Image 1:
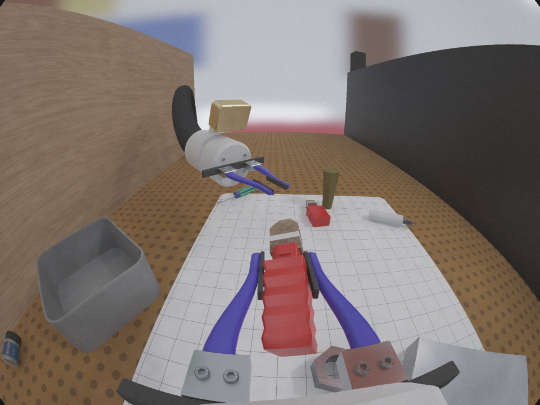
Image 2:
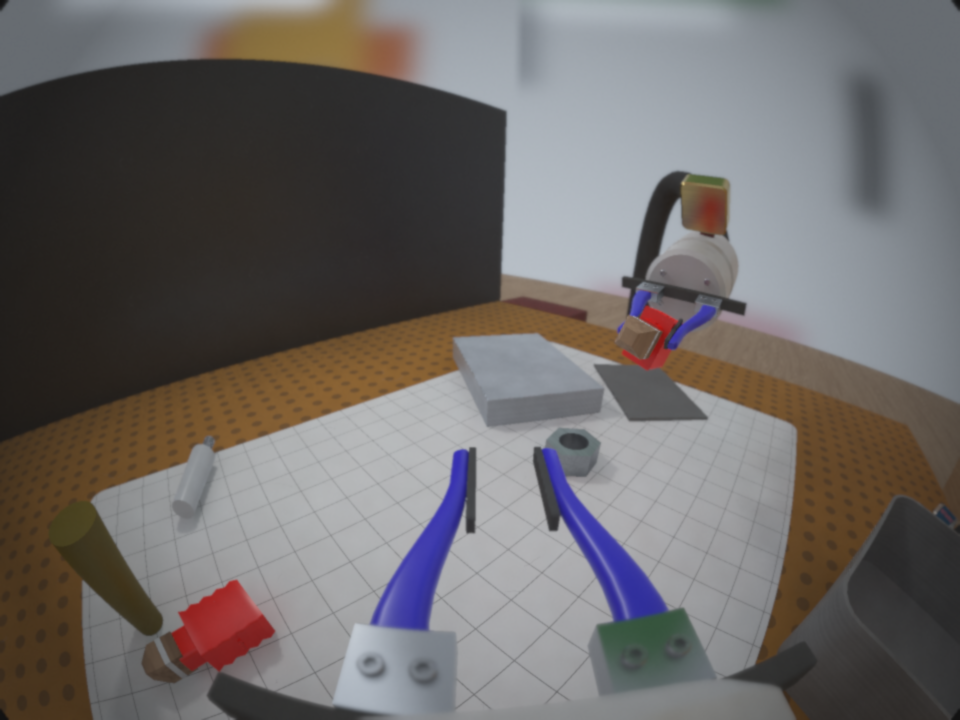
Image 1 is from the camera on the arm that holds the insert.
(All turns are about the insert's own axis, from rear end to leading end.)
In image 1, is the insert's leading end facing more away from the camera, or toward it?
Away

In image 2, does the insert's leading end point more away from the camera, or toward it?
Toward

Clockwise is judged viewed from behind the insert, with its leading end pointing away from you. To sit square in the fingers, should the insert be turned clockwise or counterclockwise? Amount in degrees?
15° clockwise

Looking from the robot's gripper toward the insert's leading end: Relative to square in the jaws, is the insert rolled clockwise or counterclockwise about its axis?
Counterclockwise
